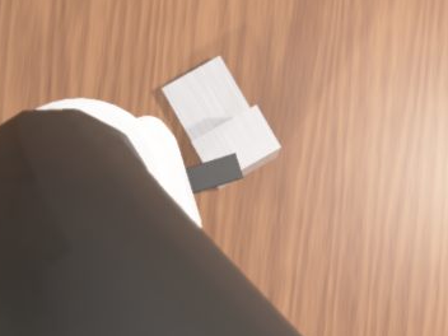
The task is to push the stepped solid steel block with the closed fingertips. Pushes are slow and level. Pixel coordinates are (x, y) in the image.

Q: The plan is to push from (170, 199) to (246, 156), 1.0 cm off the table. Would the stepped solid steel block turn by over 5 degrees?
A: Yes.
